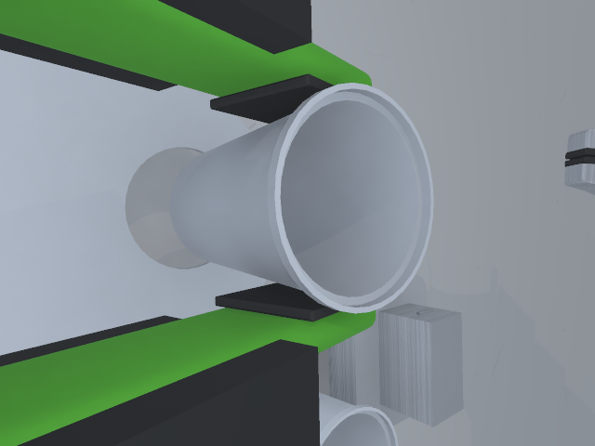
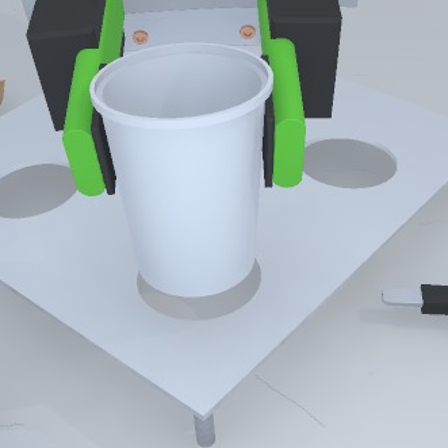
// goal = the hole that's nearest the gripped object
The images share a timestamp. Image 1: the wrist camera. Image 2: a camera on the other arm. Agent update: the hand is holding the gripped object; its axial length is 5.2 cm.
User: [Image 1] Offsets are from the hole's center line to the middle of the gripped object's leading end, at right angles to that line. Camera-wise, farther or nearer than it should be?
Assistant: Farther
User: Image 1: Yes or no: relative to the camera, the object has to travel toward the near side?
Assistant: Yes
